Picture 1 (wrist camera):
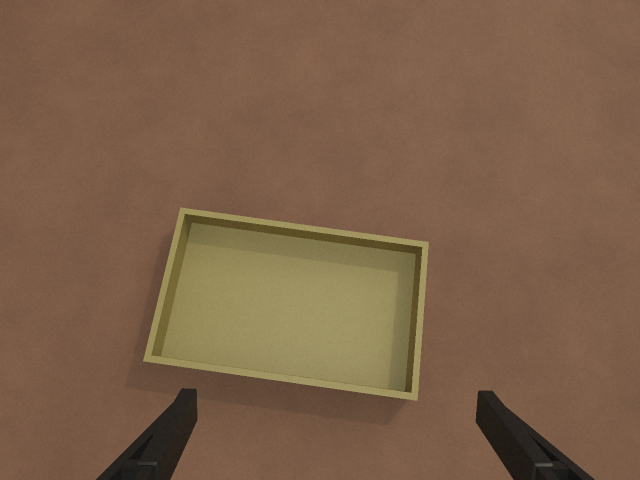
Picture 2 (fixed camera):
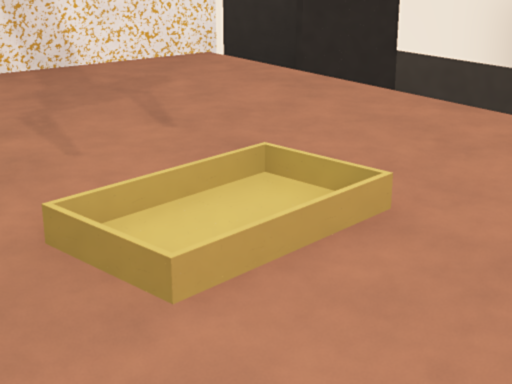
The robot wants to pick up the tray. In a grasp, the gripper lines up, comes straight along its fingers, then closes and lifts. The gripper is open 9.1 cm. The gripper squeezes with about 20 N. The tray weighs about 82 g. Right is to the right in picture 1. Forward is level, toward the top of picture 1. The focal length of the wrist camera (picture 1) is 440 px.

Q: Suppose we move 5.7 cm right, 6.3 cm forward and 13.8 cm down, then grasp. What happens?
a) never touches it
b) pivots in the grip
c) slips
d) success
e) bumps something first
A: d

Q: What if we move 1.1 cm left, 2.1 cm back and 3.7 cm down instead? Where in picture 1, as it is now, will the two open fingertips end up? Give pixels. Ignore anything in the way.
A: [188, 453] and [419, 453]

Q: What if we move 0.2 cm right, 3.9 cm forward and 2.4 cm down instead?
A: [225, 295] and [450, 297]

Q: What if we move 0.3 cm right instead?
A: [206, 404] and [485, 406]

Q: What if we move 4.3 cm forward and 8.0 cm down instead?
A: [240, 305] and [412, 307]

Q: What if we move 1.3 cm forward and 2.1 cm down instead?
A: [213, 364] and [452, 366]

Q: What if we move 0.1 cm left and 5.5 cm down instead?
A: [224, 394] and [428, 395]

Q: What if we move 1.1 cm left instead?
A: [163, 404] and [443, 406]

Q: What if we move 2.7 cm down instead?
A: [214, 398] and [450, 400]
